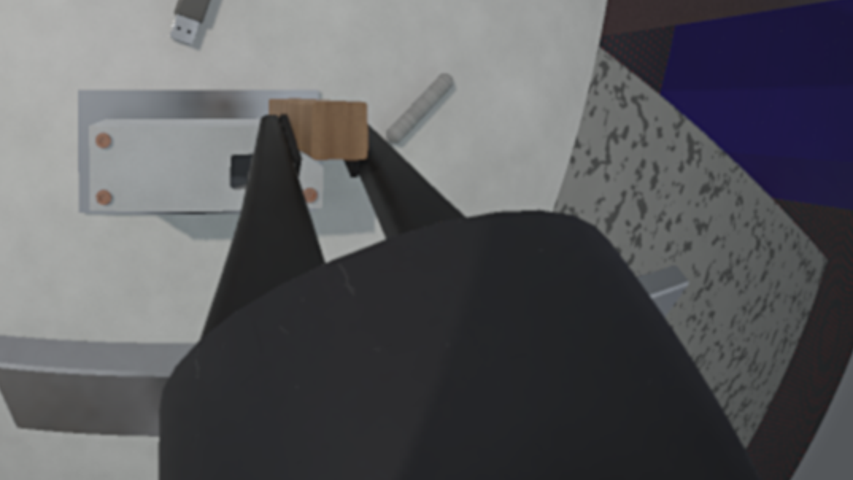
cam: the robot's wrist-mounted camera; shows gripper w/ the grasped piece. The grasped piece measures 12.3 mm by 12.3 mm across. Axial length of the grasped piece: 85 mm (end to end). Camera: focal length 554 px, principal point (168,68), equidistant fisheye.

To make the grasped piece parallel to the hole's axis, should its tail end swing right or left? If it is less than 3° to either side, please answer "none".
right
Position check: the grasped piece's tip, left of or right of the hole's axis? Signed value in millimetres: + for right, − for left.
11.6
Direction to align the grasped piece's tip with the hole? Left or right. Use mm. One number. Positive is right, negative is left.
-11.6
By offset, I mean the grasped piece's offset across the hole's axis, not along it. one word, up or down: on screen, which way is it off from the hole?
up
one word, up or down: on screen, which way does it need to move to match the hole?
down
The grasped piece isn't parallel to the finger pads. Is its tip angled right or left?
right
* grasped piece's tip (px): (285,115)
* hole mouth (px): (247,171)
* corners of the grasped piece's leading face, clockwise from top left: (268,98), (302,98), (301,131), (268,132)
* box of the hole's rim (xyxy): [229, 153, 265, 189]
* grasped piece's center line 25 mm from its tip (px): (296,118)
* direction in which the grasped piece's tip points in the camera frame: [0.07, 0.04, 1.00]
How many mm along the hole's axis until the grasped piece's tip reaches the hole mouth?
Can't tell exactly when looking along the axis: probably 9 to 31 mm. A side view would settle it.
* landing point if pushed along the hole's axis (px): (277,113)
